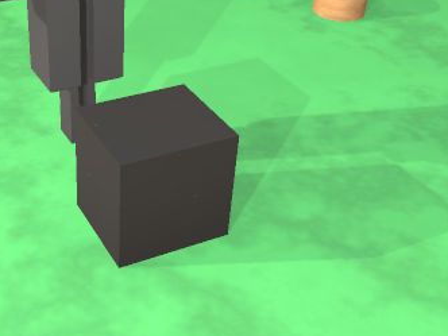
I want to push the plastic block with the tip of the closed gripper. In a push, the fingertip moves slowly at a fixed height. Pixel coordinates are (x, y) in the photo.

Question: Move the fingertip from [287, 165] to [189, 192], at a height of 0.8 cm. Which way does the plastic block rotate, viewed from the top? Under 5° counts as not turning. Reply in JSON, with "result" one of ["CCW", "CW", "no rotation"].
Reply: {"result": "no rotation"}
